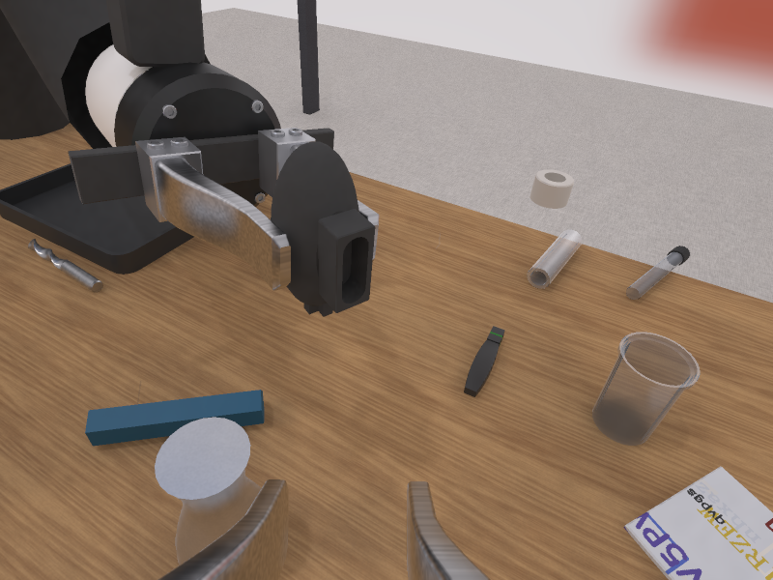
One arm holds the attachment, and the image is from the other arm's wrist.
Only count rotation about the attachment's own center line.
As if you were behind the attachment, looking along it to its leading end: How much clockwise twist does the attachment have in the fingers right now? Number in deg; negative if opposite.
6

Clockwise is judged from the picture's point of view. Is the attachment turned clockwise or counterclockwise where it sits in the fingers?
Counterclockwise

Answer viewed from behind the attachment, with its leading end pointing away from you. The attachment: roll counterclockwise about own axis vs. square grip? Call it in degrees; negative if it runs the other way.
-6

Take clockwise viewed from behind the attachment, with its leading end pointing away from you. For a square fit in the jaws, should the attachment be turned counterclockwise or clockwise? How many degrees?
Counterclockwise, 6°
